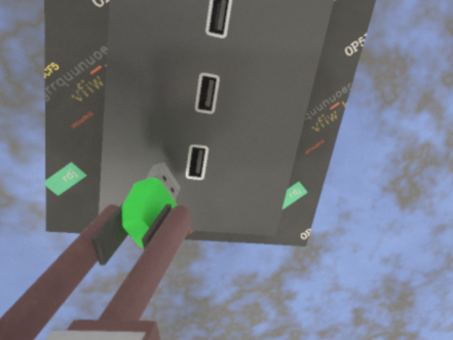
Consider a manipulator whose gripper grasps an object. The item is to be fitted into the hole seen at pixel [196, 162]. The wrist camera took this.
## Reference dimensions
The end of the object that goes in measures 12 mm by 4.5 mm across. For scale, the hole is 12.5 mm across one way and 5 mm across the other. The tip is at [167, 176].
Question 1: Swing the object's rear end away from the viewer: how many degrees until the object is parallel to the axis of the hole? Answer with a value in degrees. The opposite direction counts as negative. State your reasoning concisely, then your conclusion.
If it were straight, the object would be seen about 28° from end-on
It's seen about 38° from end-on
Its rear end leans 38 - 28 = 10° away from the viewer, so its tip points toward the viewer
So: -10

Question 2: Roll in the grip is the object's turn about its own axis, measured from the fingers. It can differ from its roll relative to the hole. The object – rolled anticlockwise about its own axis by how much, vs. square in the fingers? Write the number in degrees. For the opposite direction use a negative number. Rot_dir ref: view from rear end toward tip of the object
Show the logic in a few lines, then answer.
Across its tip, its midline runs from [158, 163] to [175, 189]
Square in the fingers, that would run from [163, 162] to [170, 190]
So it's rolled about 18° anticlockwise
So: 18

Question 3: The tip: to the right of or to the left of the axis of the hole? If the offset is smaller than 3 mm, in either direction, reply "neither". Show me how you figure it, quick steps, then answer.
Tip at [167, 176], hole at [196, 162]
Gap along the axis ≈ 6.0 mm
Pushed straight in, it lands at [168, 169]
Its miss has a component of 26.9 px to the left
Scale that way ≈ 2.84 px/mm
Offset = 26.9 / 2.84 = 9.5 mm
So: left

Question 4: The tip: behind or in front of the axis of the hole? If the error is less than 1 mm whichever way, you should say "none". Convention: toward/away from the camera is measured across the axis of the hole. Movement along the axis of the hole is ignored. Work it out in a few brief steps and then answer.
Tip at [167, 176], hole at [196, 162]
Gap along the axis ≈ 6.0 mm
Pushed straight in, it lands at [168, 169]
Its miss has a component of 10.1 px away from the viewer
Scale that way ≈ 2.41 px/mm
Offset = 10.1 / 2.41 = 4.2 mm
So: behind

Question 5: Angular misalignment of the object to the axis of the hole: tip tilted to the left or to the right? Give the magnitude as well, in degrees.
right, 8 degrees

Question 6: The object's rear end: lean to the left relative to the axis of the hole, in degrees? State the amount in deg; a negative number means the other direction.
8

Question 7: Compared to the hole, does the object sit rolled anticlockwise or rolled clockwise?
anticlockwise
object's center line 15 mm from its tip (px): [154, 203]
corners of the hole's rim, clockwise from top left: [192, 146], [206, 148], [201, 177], [187, 176]
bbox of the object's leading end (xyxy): [152, 161, 181, 190]
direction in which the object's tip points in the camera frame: [-0.07, -0.53, 0.85]
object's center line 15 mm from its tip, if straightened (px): [162, 198]
